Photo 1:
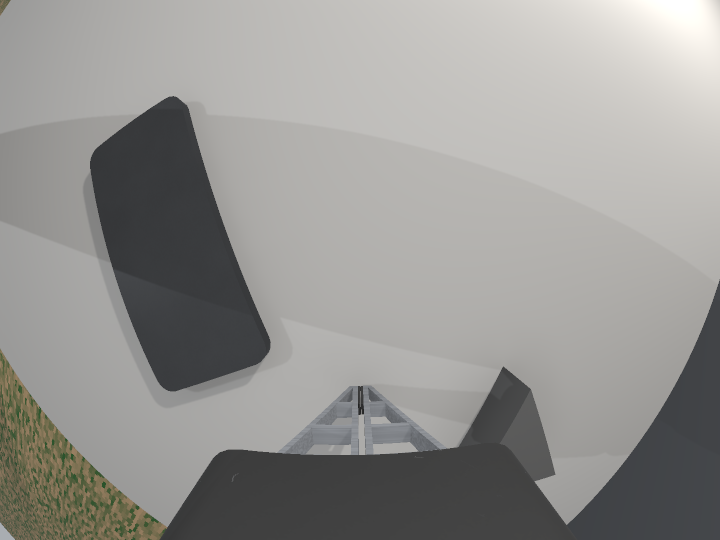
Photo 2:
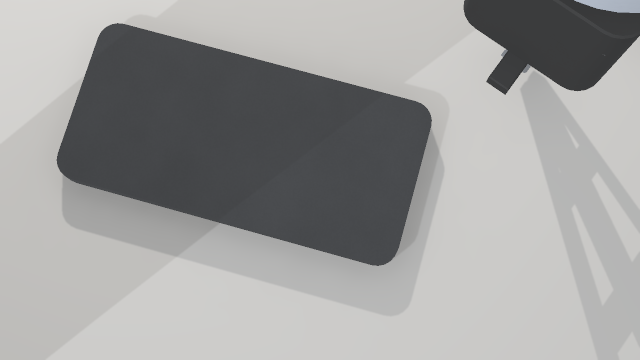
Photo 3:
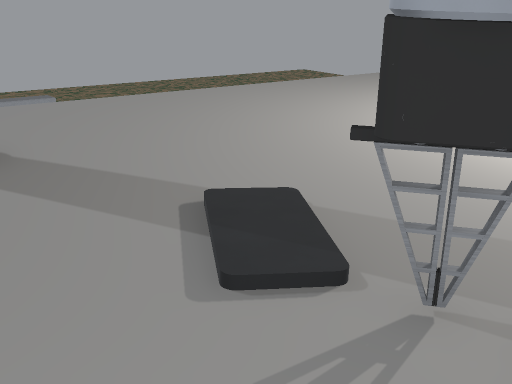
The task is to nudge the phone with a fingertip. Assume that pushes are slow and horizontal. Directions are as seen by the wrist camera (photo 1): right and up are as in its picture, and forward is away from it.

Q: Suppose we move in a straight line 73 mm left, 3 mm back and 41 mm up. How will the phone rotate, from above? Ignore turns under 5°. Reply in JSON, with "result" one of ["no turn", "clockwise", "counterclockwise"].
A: {"result": "clockwise"}

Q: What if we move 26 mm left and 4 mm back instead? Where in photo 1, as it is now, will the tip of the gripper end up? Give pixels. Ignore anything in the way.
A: [307, 394]

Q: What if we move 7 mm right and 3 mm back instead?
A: [374, 393]

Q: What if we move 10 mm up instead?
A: [360, 373]
